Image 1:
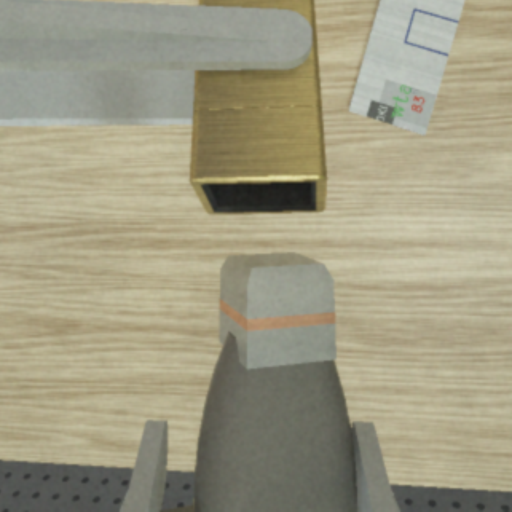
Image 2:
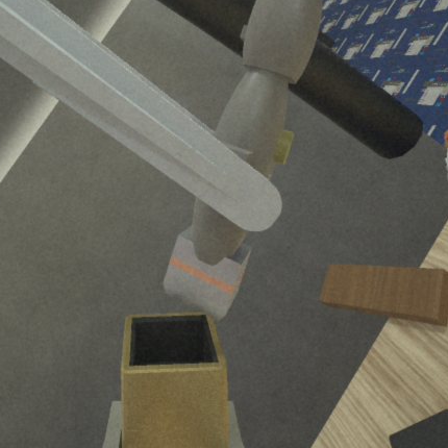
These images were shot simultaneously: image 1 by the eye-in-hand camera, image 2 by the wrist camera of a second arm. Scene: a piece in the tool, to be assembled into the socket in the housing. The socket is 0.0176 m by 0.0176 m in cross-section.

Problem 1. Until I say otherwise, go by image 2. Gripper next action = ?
Swing the piece's rear end 19° left, pivoting on its tip. Roll it 24° counterclockwise, as seen from its rear end. Move the piece 6.8 mm left and 2.3 mm toward the camera. Then push it straight in.
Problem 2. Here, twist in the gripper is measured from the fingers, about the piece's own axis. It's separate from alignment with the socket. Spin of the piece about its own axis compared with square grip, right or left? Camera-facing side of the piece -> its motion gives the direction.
Left
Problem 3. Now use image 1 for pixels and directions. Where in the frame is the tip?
(274, 259)
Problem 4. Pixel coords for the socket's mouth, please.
(261, 198)
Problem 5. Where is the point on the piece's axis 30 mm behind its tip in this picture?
(276, 462)
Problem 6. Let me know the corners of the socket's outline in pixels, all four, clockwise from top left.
(205, 185), (311, 182), (312, 209), (218, 211)
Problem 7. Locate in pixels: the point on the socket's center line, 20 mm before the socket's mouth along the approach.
(263, 330)
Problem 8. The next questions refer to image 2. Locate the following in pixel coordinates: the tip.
(199, 296)
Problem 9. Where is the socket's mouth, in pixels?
(171, 337)
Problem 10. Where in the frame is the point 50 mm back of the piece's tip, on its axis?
(261, 100)
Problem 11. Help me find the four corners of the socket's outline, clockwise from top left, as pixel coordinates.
(135, 319), (203, 316), (214, 360), (133, 363)
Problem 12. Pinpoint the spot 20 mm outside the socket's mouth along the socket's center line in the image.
(170, 252)
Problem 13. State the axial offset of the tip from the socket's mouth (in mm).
8.6 mm
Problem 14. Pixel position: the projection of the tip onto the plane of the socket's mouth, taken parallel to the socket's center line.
(199, 332)
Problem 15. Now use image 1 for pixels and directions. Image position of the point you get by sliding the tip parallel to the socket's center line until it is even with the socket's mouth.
(273, 208)
